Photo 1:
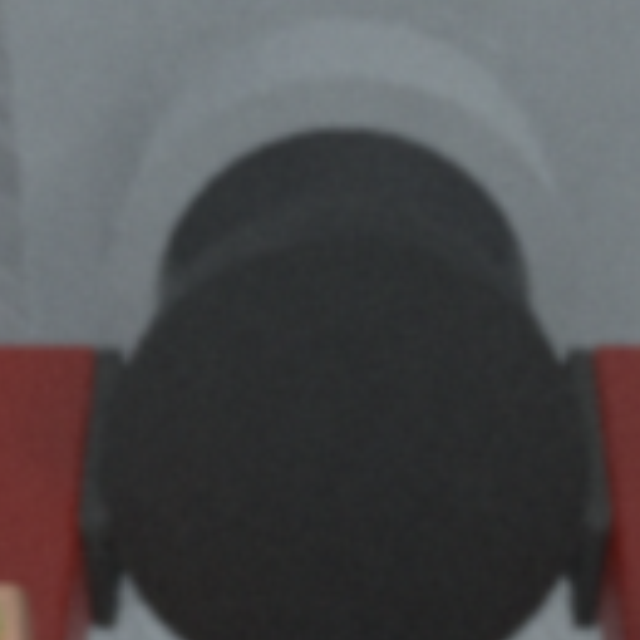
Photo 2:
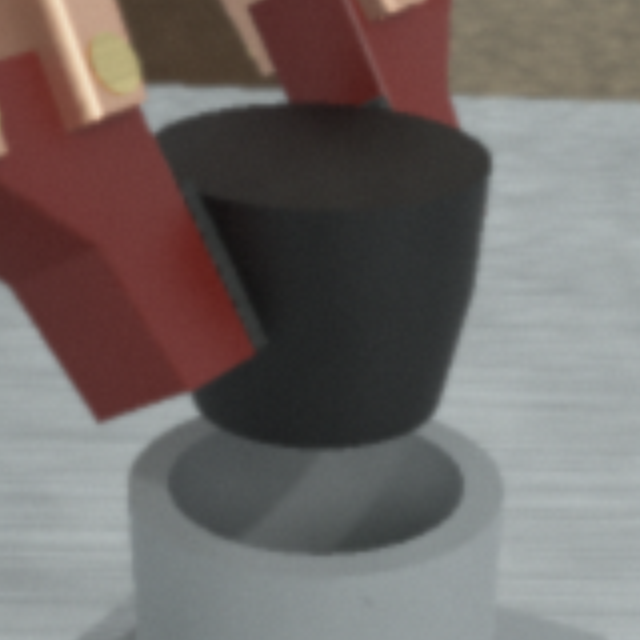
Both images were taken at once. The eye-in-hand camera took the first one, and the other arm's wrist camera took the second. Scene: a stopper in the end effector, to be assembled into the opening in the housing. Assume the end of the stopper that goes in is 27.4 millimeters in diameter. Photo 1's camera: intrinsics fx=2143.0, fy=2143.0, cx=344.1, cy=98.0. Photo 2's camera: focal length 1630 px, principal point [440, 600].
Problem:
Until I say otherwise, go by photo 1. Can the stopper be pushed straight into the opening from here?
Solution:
Yes. It's lined up and straight, so guide it straight in.
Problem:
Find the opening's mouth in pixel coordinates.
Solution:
[343, 311]
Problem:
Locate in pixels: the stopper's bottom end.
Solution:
[344, 352]
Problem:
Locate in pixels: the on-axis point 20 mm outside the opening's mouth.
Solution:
[342, 409]
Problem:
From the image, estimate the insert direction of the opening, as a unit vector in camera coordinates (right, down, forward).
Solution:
[0.00, -0.22, 0.98]
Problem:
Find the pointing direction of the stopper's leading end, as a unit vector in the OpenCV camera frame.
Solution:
[0.00, -0.22, 0.98]
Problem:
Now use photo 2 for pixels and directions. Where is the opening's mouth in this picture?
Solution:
[317, 479]
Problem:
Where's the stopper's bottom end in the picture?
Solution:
[316, 392]
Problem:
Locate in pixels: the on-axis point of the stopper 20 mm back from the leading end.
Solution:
[318, 175]
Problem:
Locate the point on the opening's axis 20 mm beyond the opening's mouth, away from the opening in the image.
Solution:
[319, 276]
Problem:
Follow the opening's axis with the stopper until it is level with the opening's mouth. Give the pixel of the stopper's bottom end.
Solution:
[316, 479]
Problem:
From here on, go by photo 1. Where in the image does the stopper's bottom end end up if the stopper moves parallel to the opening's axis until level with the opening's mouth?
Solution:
[344, 311]
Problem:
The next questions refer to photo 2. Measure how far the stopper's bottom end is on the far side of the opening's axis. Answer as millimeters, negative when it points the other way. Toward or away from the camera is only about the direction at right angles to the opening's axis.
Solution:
0
